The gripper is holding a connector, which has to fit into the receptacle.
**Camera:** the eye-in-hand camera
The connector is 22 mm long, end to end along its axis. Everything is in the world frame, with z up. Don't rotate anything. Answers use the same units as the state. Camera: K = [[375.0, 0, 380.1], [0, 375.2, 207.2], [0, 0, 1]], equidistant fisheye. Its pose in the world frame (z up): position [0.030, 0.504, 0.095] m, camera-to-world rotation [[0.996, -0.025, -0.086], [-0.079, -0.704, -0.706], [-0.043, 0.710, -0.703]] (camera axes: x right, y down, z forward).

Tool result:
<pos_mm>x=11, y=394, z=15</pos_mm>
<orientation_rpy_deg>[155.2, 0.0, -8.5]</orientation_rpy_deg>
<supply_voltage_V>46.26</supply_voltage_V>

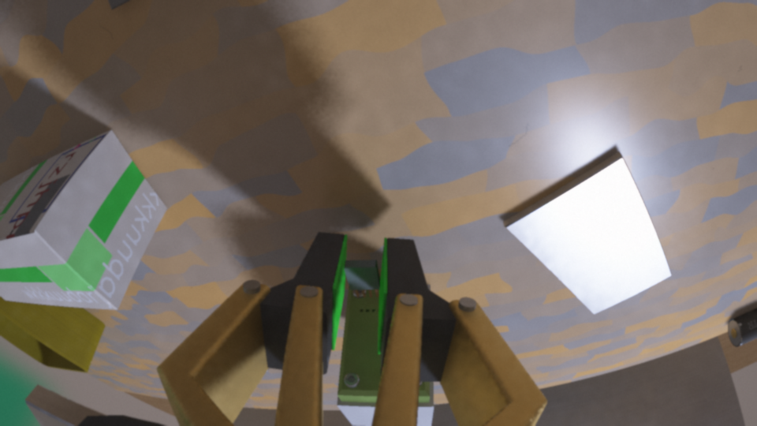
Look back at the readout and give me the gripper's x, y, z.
x=11, y=394, z=15
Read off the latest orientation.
[155.2, 0.0, -8.5]
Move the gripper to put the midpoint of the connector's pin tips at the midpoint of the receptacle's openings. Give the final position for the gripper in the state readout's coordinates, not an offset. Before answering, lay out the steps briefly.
Now at x=11, y=394, z=15
Move by x=0, y=-11, z=0
x: 11 + 0 = 11
y: 394 - 11 = 383
z: 15 + 0 = 15
=> x=11, y=383, z=15
